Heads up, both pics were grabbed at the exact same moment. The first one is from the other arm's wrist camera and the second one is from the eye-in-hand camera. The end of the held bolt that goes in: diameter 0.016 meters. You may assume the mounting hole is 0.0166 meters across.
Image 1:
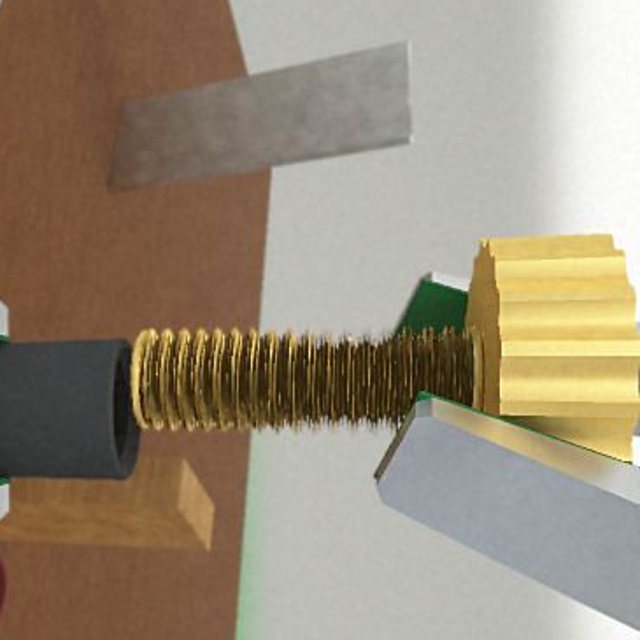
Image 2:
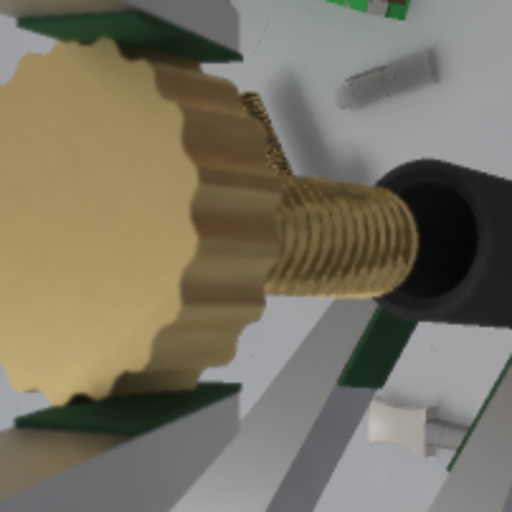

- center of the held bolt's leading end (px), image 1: (142, 379)
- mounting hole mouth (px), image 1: (127, 409)
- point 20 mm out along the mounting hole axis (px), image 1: (256, 408)
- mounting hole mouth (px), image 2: (419, 239)
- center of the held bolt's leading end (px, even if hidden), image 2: (373, 242)
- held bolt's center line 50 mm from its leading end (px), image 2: (121, 222)
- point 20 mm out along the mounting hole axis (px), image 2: (337, 224)
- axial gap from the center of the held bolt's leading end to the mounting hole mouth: 3.1 mm
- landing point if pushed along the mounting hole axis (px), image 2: (384, 244)
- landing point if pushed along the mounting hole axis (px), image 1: (122, 379)
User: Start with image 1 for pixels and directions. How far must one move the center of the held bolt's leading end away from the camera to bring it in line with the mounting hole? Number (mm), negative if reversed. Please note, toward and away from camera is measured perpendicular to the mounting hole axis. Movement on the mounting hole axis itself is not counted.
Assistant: 3.3
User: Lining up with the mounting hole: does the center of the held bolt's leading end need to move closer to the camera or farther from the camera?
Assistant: farther
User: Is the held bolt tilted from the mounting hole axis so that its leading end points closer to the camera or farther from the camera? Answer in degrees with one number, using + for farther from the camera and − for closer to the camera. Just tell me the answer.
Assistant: 2
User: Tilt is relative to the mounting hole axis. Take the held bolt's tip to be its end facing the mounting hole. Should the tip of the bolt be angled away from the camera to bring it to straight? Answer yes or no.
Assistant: no
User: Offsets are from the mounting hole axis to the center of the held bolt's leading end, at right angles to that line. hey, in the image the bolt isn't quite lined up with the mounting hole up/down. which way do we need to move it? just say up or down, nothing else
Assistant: down
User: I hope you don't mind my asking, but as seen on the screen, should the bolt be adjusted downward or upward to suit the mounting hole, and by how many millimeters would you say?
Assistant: Downward, 4.7 mm
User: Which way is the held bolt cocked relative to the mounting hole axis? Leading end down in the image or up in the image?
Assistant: up
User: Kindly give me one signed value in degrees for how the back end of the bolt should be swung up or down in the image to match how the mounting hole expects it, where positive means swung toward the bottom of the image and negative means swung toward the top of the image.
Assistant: -2°
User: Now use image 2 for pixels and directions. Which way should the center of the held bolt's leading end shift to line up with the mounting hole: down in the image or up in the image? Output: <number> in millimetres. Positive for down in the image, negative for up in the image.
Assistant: -1.6
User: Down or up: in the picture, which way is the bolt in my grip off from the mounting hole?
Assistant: down
